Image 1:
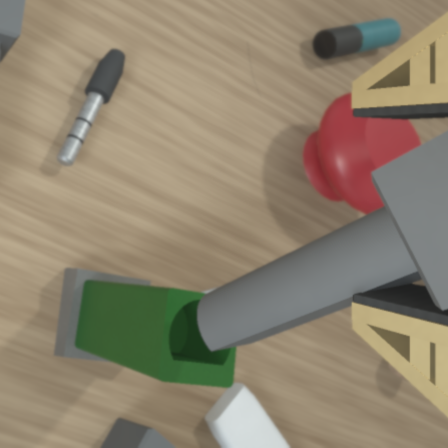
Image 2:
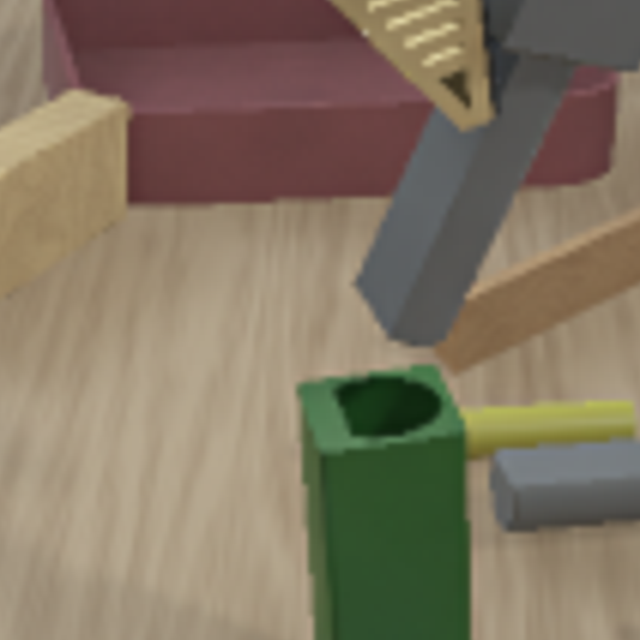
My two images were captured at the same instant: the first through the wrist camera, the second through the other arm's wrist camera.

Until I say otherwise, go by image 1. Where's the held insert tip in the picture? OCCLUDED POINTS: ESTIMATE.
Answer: (223, 326)

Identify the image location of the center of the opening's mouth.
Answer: (201, 338)

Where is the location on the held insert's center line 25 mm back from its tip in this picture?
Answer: (313, 288)

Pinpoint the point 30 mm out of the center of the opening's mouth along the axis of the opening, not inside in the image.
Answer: (288, 358)

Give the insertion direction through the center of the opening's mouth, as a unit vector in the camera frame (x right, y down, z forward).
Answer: [-0.42, 0.17, 0.89]

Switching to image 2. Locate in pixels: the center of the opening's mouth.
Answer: (379, 406)

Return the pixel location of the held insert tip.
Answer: (396, 315)

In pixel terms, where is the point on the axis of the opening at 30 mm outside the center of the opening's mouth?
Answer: (370, 220)

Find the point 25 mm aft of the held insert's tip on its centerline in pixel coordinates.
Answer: (463, 171)

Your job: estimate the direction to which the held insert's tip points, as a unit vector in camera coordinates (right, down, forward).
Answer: [-0.34, 0.84, 0.43]

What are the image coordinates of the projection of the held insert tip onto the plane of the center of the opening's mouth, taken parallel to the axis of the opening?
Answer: (400, 392)

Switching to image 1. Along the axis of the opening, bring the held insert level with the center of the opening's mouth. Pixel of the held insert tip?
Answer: (191, 320)

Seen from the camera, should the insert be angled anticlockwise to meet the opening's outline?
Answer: No

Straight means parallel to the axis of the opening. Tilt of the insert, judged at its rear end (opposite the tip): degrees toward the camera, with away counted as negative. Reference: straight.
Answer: -6.8°

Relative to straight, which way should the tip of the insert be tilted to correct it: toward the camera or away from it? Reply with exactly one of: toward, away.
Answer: away

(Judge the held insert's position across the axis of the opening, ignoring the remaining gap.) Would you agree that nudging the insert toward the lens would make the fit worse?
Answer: Yes

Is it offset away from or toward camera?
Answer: Toward

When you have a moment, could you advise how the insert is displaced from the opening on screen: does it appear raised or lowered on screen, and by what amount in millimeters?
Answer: Raised, 3.5 mm

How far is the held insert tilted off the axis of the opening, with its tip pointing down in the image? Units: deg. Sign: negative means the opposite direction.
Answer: 23.8

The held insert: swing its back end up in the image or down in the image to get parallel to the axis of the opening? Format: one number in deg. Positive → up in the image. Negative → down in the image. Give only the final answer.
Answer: -23.8

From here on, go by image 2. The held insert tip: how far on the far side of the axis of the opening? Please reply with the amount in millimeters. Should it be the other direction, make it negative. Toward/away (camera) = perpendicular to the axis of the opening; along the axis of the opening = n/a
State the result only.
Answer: 3.9

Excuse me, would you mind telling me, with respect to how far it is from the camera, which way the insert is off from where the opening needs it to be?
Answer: Too far from the camera

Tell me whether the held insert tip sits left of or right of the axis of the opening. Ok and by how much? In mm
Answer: 3.0 mm right

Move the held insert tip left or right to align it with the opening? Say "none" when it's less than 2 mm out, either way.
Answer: Left
